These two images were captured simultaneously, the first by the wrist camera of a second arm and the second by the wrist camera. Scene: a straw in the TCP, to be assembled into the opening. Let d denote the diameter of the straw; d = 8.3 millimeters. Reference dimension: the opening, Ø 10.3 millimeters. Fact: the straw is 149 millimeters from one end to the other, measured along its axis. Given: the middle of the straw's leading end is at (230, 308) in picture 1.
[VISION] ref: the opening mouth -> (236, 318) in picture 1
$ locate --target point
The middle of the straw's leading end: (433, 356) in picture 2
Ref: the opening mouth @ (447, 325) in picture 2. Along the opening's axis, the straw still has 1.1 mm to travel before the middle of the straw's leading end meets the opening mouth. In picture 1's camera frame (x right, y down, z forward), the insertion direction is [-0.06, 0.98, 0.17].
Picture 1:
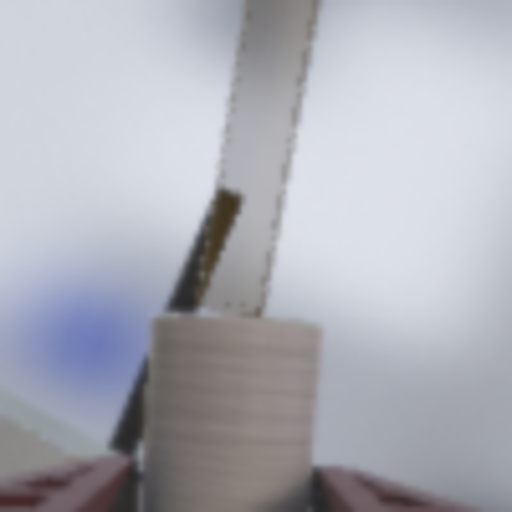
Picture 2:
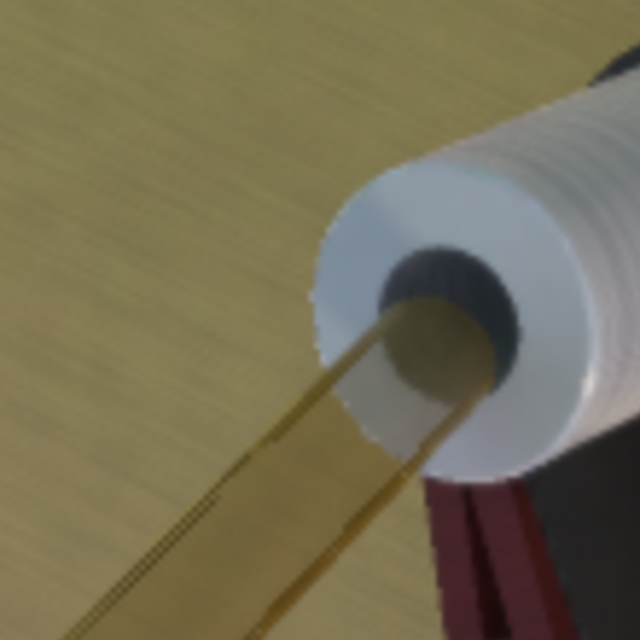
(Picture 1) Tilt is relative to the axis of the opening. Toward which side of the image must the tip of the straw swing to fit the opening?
Right

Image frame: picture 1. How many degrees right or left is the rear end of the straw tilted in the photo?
6° right.

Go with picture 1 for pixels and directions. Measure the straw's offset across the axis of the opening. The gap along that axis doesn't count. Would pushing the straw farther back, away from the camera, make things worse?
No

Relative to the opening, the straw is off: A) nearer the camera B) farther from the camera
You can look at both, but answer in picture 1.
A

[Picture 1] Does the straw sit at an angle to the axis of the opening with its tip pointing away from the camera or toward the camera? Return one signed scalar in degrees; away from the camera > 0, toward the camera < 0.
11
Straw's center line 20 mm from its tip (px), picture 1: (259, 134)
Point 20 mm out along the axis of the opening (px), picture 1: (248, 147)
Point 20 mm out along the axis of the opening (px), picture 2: (260, 413)
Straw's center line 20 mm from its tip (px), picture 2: (295, 500)
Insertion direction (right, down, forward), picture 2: [0.72, -0.35, 0.60]
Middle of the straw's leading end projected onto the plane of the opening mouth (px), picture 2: (443, 352)
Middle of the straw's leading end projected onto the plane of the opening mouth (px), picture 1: (229, 318)

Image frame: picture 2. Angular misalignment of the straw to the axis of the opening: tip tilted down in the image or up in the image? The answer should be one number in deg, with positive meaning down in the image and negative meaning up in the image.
-12

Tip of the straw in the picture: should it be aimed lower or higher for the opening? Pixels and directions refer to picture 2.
lower

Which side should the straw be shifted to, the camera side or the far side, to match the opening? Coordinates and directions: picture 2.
The camera side, 1 mm.
